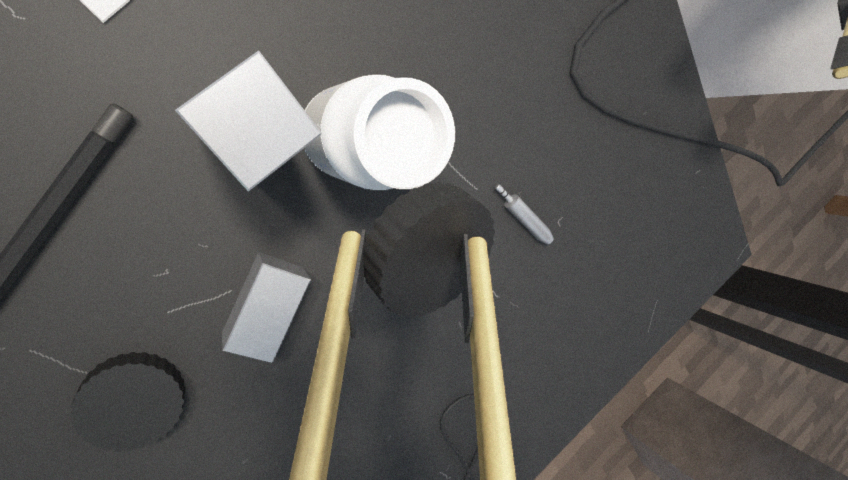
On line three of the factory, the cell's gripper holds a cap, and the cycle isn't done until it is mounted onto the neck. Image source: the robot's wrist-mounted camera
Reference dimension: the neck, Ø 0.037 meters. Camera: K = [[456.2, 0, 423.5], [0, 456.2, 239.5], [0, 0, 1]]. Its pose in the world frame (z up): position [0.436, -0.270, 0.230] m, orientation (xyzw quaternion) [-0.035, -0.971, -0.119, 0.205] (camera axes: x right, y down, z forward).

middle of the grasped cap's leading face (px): [419, 241]
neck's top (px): [407, 135]
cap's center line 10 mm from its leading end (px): [437, 259]
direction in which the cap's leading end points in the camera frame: [-0.56, -0.53, 0.64]
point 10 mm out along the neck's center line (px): [419, 135]
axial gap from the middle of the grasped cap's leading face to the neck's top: 17 mm
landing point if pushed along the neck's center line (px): [400, 231]
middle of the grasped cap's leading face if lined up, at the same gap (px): [428, 135]
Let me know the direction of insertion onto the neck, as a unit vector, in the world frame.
[0.00, 0.00, -1.00]
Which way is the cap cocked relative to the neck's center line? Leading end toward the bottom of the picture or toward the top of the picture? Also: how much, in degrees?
up, 17 deg
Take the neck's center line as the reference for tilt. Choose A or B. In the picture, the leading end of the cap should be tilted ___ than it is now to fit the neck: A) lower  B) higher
A
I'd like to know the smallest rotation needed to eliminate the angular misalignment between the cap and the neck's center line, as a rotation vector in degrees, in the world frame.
[22, 12, 0]
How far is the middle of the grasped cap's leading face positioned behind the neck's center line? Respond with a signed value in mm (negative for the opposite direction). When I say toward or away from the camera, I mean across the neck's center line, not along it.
7
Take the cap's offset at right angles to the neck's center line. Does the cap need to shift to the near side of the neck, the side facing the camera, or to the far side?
near
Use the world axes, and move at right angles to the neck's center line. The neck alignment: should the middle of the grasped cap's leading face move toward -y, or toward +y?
-y
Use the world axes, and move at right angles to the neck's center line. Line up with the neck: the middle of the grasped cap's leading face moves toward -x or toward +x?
-x
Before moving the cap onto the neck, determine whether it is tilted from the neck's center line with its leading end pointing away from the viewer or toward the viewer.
toward
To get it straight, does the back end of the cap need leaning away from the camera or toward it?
Toward the camera
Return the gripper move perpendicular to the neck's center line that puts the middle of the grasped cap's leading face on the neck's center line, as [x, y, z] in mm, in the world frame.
[-3.6, -33.2, 0.0]
